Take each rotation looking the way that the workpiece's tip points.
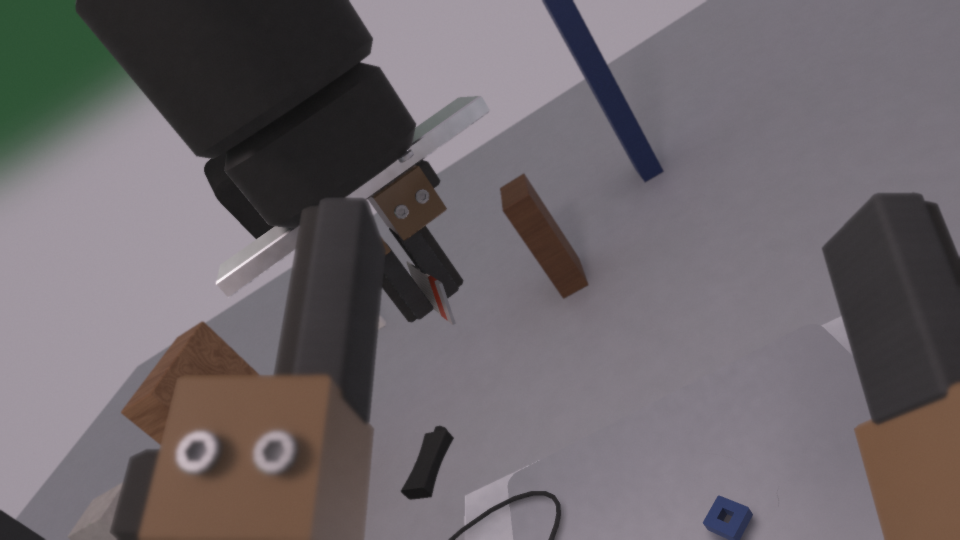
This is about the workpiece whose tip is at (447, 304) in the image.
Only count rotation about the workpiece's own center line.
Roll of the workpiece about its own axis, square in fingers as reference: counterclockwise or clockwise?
counterclockwise
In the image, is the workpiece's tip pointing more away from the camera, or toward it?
toward
